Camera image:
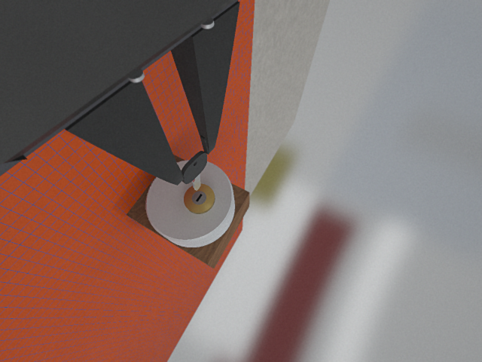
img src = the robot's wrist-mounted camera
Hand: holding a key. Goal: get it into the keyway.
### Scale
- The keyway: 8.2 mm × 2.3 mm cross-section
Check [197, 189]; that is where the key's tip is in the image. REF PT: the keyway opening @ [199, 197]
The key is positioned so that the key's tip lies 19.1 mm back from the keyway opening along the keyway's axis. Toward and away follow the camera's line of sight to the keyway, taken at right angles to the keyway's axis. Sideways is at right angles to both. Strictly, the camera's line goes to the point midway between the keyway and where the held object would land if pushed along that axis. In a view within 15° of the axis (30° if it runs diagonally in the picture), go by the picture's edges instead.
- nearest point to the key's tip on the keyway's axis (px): [195, 189]
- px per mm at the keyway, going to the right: 1.1
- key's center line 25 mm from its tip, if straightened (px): [190, 176]
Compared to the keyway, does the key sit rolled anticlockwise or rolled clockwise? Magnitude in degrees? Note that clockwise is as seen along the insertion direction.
Unclear from this view: probably between 24 deg clockwise and 7 deg anticlockwise. A closer look or another angle would help.
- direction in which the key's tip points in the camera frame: [-0.11, 0.42, 0.90]
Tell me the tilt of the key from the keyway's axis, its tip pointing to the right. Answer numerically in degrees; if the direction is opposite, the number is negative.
-7
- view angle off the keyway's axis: 24 deg
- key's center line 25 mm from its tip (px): [195, 175]
